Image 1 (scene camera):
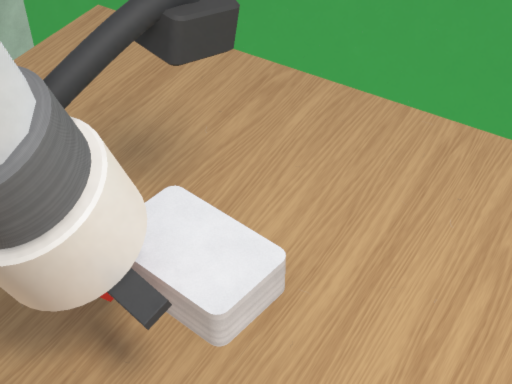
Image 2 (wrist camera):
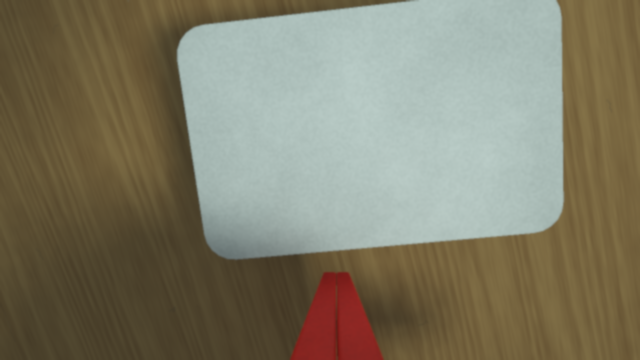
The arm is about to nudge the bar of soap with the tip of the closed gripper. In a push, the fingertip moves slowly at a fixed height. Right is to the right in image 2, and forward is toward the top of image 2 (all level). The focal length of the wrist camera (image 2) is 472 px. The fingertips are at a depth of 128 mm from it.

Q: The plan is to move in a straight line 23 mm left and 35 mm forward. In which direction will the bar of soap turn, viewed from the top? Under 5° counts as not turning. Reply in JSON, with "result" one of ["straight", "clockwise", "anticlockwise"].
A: {"result": "clockwise"}
